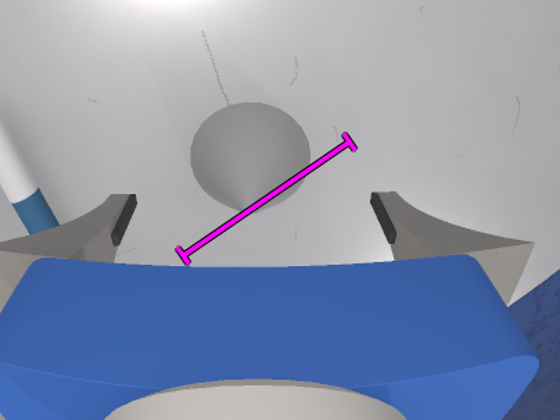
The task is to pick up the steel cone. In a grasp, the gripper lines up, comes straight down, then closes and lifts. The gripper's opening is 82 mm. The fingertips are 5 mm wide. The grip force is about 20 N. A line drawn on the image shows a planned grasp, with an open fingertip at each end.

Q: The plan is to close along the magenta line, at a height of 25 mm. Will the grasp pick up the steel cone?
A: No.
